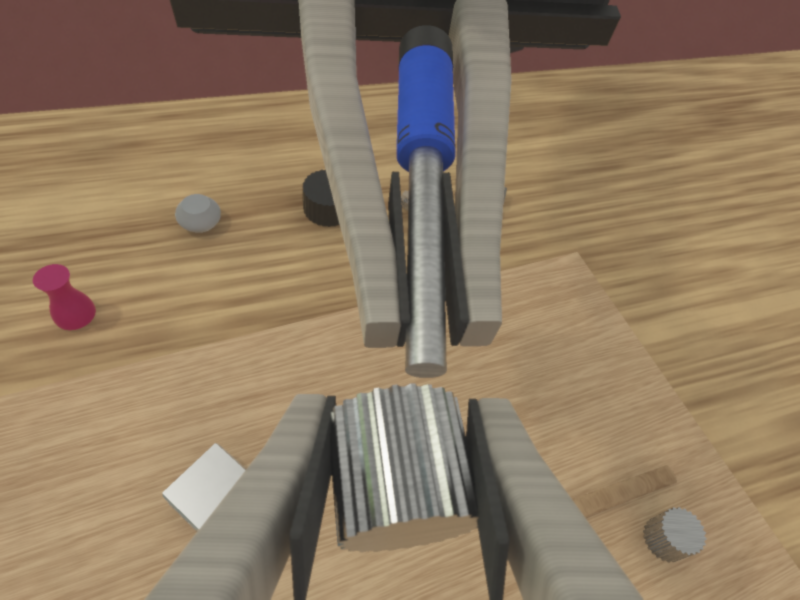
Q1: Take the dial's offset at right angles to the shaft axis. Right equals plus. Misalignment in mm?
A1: -5.8 mm

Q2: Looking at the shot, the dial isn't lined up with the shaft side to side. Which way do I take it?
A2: Right

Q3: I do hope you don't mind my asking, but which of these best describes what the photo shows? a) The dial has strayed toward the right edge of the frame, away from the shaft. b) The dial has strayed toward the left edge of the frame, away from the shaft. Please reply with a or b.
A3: b

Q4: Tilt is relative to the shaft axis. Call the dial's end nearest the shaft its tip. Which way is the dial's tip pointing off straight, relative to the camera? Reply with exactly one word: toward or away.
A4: away

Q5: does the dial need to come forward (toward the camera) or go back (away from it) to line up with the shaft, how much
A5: forward, 6.4 mm

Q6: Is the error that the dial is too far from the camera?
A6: Yes

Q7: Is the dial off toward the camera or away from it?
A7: away

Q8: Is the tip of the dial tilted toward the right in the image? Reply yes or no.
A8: no

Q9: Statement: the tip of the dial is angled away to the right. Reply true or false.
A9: false

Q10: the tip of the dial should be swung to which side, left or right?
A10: right
